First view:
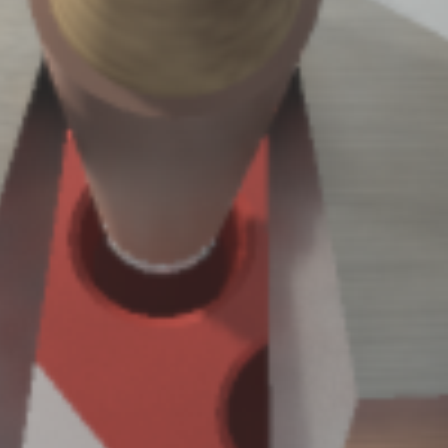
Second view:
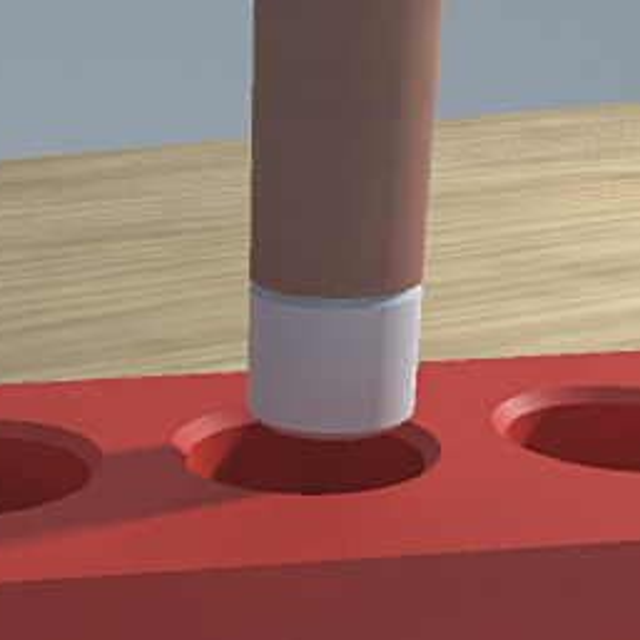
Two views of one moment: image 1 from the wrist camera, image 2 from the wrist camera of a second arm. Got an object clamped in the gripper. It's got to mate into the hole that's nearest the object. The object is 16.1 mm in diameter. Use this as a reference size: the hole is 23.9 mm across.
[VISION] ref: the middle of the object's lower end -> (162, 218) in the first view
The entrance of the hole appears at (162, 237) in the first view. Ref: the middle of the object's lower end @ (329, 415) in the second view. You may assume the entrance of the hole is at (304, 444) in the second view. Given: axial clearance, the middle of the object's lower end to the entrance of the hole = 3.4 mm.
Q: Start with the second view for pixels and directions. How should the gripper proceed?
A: It's lined up and straight, so slide it straight in.
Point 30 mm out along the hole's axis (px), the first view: (164, 210)
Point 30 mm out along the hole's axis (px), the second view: (315, 131)
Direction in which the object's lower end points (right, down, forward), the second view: [0.02, 0.90, 0.44]
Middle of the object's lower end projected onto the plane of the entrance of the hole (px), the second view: (328, 448)
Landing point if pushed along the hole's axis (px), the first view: (161, 221)

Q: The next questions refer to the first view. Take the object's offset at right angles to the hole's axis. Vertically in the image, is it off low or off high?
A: High

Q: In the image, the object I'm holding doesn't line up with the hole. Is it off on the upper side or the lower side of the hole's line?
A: upper
